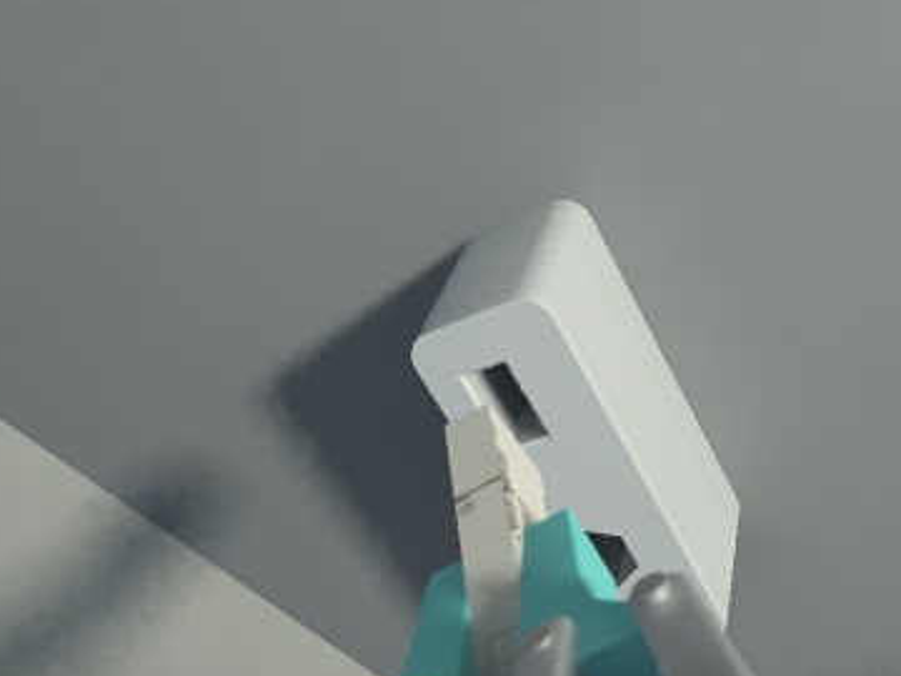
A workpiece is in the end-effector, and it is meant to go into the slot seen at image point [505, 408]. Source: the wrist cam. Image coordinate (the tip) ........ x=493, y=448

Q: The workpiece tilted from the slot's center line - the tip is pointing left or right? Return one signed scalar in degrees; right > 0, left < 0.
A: -19

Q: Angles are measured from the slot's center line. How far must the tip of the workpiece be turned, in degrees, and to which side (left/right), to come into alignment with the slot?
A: 19 degrees, right

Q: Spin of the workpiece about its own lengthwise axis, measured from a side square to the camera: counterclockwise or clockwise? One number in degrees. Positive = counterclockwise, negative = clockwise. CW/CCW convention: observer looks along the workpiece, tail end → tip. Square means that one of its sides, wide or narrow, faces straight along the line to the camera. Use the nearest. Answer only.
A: 22

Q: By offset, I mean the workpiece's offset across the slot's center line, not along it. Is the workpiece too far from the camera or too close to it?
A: Too close to the camera, by 21 mm.

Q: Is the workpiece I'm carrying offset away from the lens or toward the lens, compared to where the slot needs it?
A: It's offset toward the lens.

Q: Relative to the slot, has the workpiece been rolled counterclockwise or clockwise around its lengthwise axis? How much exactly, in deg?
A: 0 degrees
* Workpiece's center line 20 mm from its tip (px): x=507, y=527
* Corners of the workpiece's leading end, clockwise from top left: x=444, y=425, x=488, y=402, x=539, y=470, x=497, y=492
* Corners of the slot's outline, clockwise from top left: x=463, y=378, x=503, y=364, x=547, y=437, x=508, y=450
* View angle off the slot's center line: 37 degrees
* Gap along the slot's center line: 39 mm
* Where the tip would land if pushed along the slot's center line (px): x=538, y=329
